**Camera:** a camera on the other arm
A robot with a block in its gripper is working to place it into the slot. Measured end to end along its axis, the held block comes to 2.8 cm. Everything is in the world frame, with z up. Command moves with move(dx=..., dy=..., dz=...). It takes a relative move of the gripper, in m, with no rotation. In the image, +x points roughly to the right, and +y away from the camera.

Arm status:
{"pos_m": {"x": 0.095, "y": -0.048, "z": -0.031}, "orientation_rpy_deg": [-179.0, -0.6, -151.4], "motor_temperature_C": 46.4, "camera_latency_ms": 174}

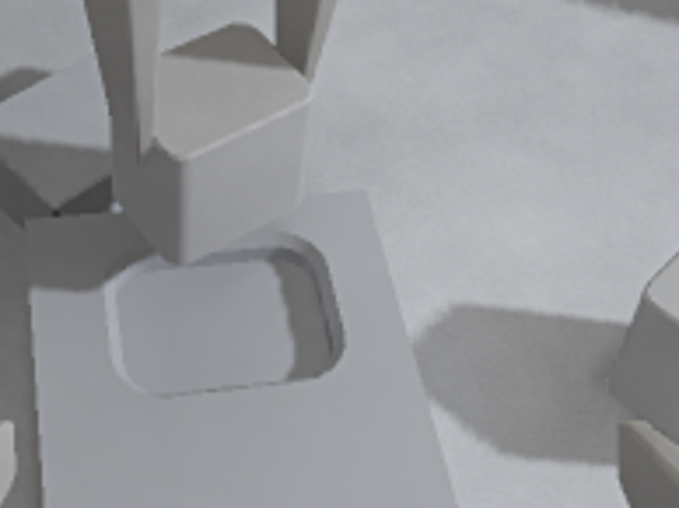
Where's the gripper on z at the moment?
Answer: -0.031
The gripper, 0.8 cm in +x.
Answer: move(dx=0.008, dy=0.000, dz=0.000)
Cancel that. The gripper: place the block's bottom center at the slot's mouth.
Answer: move(dx=0.001, dy=-0.017, dz=-0.010)
